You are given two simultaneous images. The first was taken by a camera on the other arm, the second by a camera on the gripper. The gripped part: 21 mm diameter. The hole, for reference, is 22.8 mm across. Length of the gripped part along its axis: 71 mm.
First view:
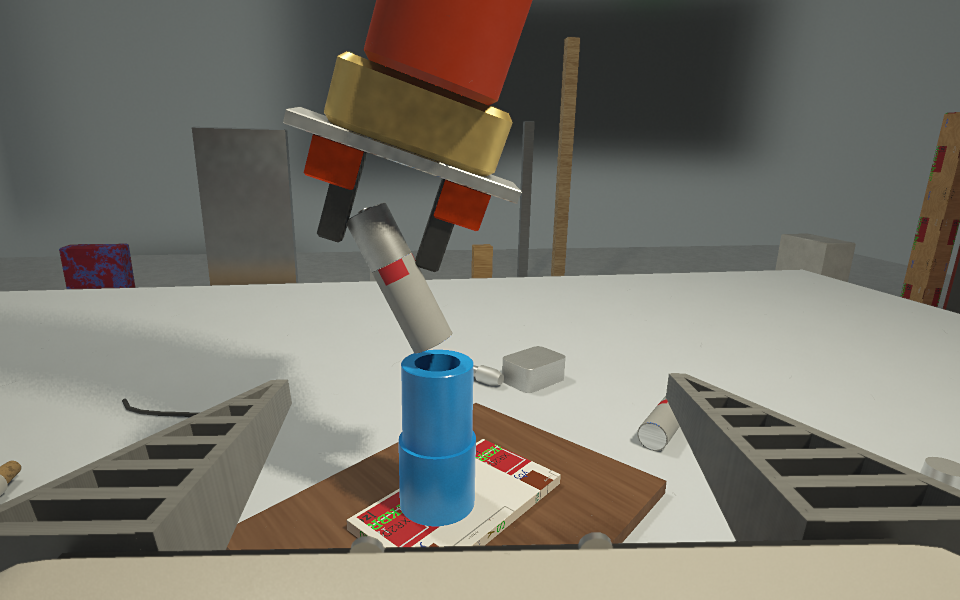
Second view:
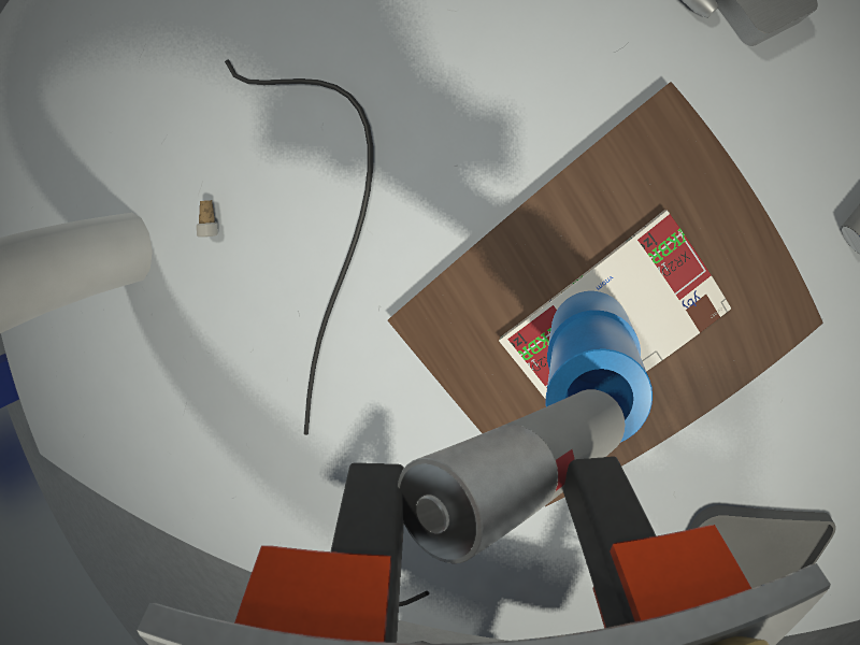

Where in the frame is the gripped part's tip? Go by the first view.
[433, 343]

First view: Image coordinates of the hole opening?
[437, 362]

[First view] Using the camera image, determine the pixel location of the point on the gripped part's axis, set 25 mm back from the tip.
[409, 297]

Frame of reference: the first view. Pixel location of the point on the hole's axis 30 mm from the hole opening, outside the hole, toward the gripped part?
[437, 304]

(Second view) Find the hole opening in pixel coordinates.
[599, 401]

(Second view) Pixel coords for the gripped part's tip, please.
[593, 423]

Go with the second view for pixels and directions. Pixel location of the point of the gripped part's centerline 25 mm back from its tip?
[555, 446]

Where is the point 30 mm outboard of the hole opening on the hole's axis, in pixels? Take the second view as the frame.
[603, 451]

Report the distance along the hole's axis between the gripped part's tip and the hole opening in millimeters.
10.9 mm

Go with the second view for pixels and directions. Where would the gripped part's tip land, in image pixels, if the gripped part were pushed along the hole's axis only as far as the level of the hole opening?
[592, 406]

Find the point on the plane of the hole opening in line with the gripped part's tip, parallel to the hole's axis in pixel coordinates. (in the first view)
[433, 364]

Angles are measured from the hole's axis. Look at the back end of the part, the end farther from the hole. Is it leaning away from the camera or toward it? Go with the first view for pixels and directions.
Away

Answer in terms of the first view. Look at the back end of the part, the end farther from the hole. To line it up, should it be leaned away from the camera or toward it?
Toward it

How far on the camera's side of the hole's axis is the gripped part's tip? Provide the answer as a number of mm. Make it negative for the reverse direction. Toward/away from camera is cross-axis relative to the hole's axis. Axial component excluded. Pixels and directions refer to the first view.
2.3

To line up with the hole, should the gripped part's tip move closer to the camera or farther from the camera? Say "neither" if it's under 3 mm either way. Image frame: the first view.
neither

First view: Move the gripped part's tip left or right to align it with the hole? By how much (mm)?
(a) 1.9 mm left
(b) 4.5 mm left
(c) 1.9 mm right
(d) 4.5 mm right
c

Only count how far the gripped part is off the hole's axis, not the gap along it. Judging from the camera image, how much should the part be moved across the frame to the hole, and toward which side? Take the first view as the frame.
1.9 mm toward the right

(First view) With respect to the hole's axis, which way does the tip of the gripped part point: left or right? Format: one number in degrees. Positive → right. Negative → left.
27

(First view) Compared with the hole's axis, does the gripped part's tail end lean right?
no
